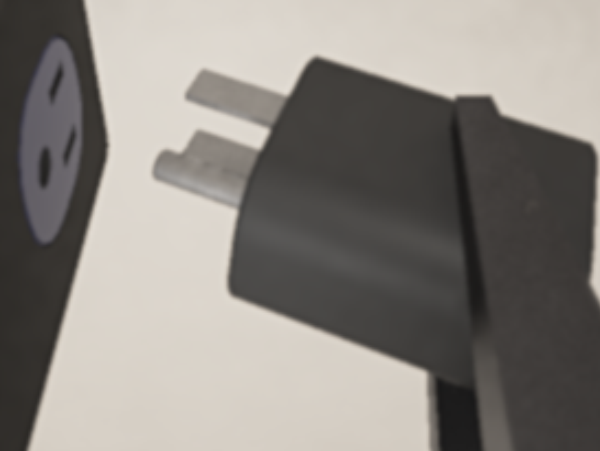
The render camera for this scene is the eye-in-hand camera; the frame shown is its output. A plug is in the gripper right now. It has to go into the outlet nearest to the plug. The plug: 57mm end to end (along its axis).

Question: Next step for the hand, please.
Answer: Tilt the plug's back end 18 degrees toward the top of the picture and 8 degrees to the far side, pivoting on its tip. Move the plug 0.6 mm toward the bottom of the picture and 0.7 mm to the near side. Then push it straight in.
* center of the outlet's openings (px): [55, 138]
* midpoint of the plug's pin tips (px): [175, 136]
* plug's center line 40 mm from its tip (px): [440, 228]
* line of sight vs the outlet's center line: 74 degrees
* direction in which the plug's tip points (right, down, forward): [-0.94, -0.30, 0.19]
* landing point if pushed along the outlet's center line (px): [56, 134]
